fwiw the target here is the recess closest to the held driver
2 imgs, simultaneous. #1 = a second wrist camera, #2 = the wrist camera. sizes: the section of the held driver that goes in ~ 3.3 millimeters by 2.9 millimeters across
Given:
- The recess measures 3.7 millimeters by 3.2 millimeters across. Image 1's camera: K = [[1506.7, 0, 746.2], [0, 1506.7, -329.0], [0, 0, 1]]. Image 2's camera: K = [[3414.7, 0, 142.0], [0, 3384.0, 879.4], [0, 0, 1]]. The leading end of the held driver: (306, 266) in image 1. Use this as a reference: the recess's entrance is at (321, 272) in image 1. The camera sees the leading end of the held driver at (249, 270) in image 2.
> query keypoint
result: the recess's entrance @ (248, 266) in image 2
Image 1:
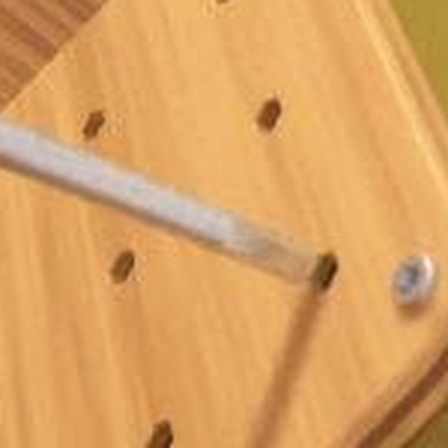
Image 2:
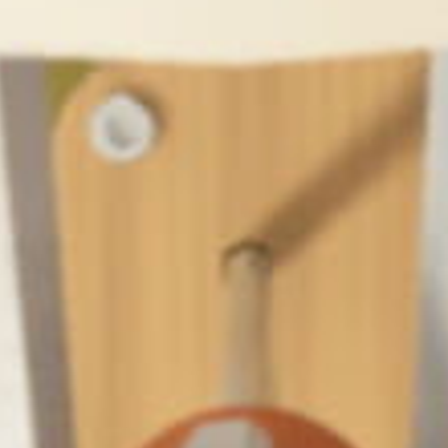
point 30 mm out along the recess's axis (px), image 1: (33, 156)
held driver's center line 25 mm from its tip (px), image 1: (70, 170)
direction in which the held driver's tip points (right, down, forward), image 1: [0.54, 0.55, 0.64]
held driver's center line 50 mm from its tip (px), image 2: (248, 413)
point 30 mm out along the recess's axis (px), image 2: (251, 345)
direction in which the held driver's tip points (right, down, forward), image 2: [0.03, -0.32, 0.95]
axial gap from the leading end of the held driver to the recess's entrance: 0.002 m
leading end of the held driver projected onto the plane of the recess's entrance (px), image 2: (248, 266)
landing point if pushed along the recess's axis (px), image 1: (321, 272)
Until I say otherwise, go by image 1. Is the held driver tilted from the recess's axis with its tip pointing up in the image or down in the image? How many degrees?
0 deg
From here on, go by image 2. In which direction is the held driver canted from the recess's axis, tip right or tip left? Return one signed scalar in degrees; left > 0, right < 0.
0
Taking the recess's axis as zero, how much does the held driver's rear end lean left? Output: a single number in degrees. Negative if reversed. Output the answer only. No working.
0
